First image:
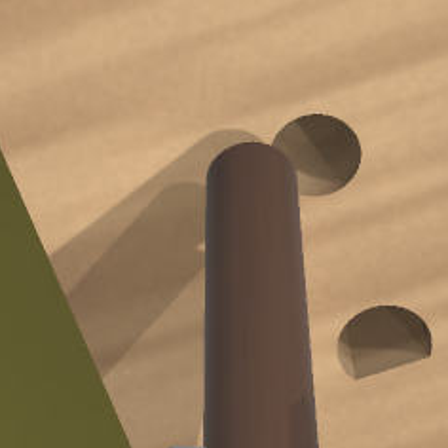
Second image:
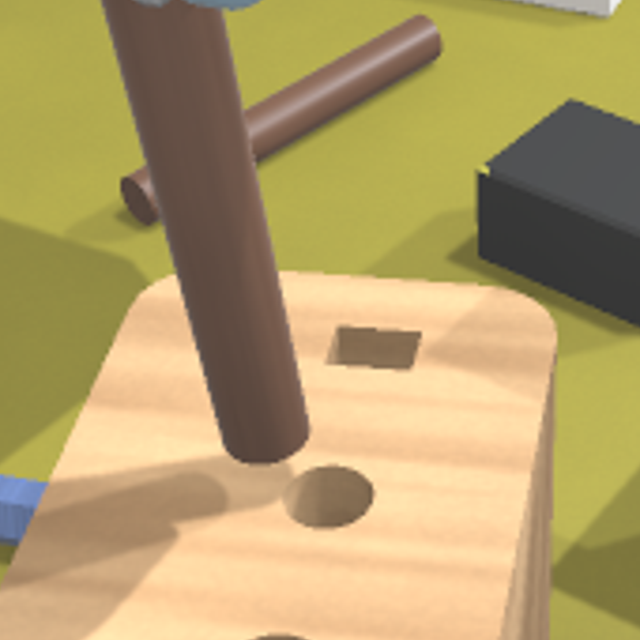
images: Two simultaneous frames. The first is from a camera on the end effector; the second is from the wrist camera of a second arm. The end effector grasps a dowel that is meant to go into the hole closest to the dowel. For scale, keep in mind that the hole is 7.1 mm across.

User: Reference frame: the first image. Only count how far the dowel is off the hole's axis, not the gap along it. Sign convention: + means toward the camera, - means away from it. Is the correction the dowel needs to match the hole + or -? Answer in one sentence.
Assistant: The correction is -.

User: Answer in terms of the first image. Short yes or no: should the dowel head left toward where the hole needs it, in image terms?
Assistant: No

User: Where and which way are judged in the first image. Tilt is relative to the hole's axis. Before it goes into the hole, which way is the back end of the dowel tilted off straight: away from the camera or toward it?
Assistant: The back end is tilted 3° away from the camera.

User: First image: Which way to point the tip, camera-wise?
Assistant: Away from the camera.

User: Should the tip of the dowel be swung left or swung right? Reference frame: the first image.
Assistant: It should be swung left.

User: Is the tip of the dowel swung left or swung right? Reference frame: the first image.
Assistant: It's swung right.

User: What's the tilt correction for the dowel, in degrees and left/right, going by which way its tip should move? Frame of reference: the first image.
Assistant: 2° left
